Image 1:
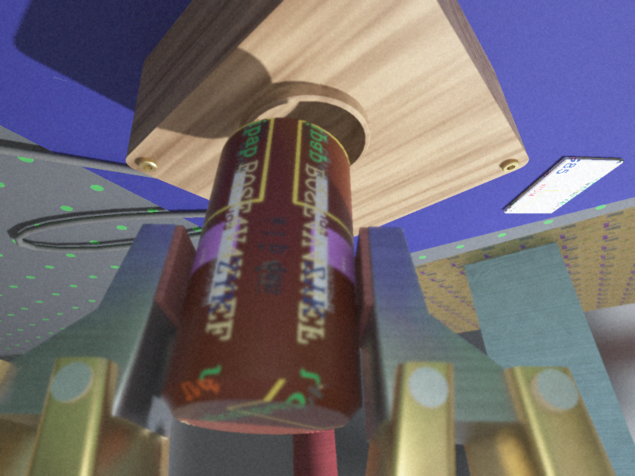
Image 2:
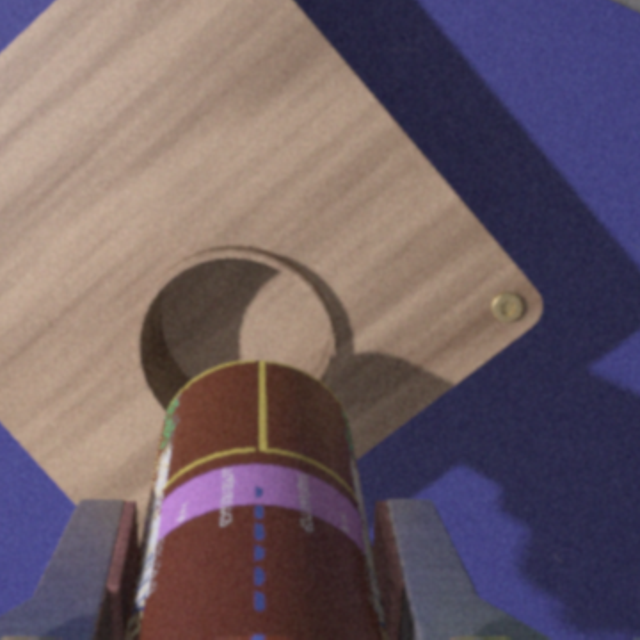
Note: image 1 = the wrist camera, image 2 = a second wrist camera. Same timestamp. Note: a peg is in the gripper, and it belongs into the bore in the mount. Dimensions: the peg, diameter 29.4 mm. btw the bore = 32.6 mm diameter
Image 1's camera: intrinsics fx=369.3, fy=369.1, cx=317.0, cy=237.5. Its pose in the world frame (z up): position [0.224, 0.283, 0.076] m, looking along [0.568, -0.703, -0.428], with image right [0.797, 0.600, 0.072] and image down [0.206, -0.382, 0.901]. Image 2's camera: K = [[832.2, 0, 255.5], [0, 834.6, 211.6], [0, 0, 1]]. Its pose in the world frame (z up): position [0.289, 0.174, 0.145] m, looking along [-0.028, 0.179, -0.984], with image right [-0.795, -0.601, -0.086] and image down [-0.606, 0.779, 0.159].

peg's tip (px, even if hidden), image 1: (286, 166)
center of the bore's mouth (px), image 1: (305, 147)
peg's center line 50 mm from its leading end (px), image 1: (264, 393)
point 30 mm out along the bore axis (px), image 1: (312, 248)
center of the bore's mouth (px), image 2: (233, 351)
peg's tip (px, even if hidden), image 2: (256, 436)
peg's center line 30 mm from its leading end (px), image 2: (256, 582)
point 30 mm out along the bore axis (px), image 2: (208, 424)
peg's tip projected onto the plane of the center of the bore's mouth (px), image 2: (262, 404)
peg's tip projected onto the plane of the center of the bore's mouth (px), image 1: (284, 123)
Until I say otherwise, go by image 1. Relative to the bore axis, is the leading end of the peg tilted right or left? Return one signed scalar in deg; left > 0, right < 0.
-5.0
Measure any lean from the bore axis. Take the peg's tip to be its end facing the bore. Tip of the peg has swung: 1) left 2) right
2
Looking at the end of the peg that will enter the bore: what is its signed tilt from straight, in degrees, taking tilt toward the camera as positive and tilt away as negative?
-10.7°
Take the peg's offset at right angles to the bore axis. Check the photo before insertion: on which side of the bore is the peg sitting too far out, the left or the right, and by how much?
The left, 5.1 mm
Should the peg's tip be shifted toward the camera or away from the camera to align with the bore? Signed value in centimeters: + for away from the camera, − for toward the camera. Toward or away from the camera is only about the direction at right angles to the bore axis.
0.92
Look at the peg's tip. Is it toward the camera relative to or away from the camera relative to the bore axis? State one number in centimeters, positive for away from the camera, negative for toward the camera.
-0.92
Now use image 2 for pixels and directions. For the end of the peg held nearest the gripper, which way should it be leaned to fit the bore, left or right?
left
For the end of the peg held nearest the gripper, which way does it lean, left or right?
right
